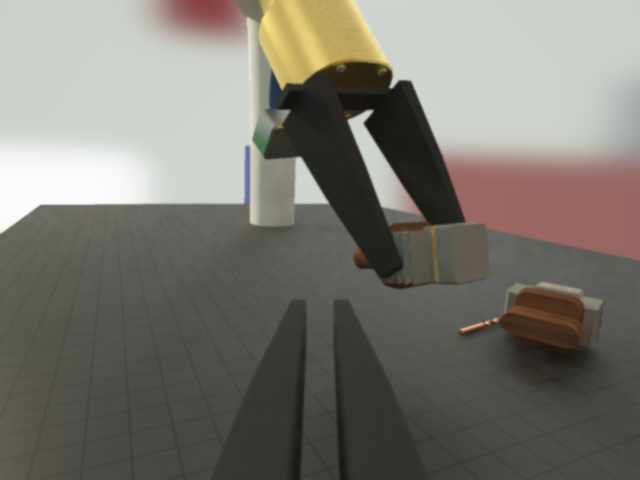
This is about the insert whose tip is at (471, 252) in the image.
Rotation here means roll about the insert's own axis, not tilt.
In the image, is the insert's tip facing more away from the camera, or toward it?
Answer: toward
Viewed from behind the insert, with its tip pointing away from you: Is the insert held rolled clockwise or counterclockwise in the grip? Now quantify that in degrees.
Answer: counterclockwise, 6°
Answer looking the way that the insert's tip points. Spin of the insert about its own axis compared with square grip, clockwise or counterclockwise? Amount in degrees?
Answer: counterclockwise, 6°
